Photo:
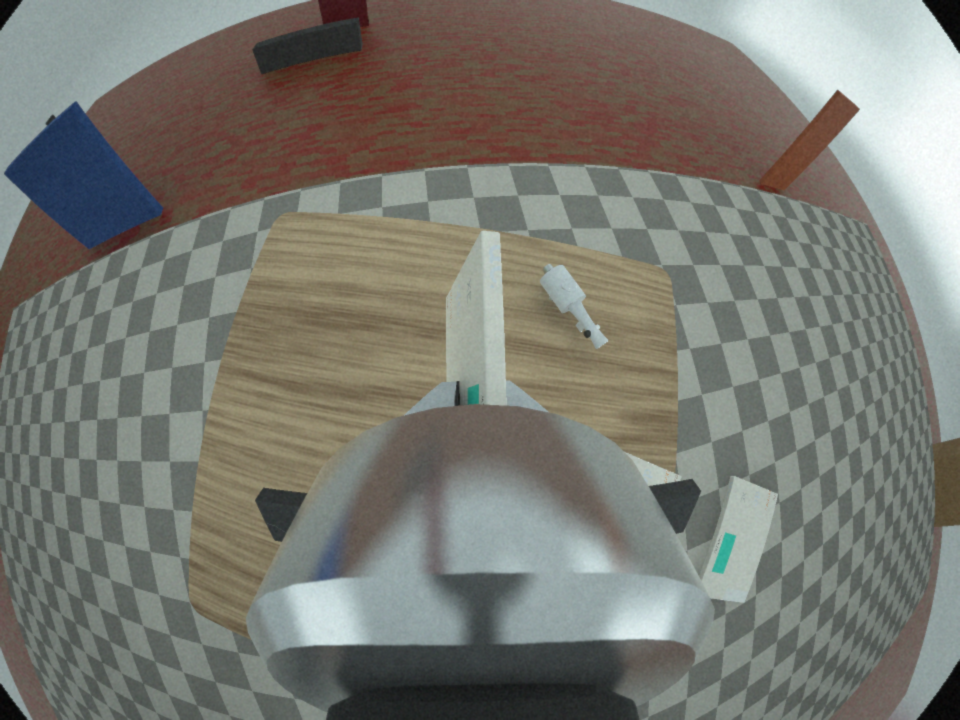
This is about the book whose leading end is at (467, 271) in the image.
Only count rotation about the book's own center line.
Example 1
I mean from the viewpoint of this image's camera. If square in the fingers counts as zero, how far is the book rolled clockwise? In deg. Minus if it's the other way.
14
